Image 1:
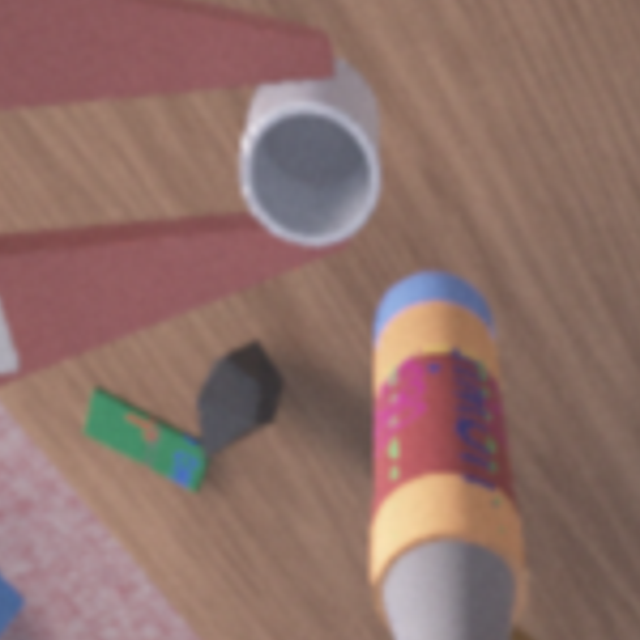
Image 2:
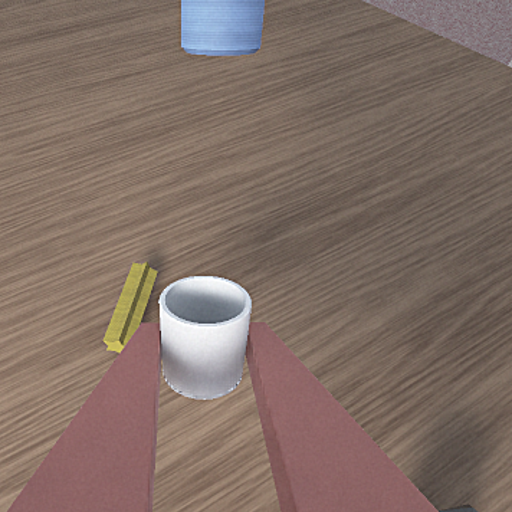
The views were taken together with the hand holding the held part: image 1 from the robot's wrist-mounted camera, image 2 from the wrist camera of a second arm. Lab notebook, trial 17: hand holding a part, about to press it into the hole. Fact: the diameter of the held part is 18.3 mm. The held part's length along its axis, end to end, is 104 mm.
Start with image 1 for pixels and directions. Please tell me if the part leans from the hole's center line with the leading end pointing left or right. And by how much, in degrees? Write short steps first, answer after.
Leading end at [434, 326]
50 mm back along its center line: [445, 511]
If it were straight, that would be at [445, 514]
The difference has a component of 0.3 px left
At about 7.8 px/mm, that's 0.3 / 7.8 = 0.0 mm
Its rear end leans asin(0.0 / 50) = 0° that way
So: 0°
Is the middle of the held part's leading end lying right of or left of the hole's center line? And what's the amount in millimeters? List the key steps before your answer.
Leading end at [434, 326], hole at [310, 177]
Gap along the axis ≈ 54.9 mm
Pushed straight in, it lands at [425, 186]
Its miss has a component of 115.3 px right
Scale that way ≈ 5.31 px/mm
Offset = 115.3 / 5.31 = 21.7 mm
So: 21.7 mm right
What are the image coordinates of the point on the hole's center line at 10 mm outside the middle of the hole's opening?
[308, 199]
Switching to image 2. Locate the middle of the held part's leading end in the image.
[220, 52]
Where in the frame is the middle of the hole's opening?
[205, 299]
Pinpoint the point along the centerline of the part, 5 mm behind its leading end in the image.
[221, 24]
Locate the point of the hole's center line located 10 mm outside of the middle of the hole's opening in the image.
[206, 267]
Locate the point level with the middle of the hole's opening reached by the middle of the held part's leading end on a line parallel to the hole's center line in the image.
[210, 261]
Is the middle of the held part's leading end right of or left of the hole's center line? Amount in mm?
1.1 mm right
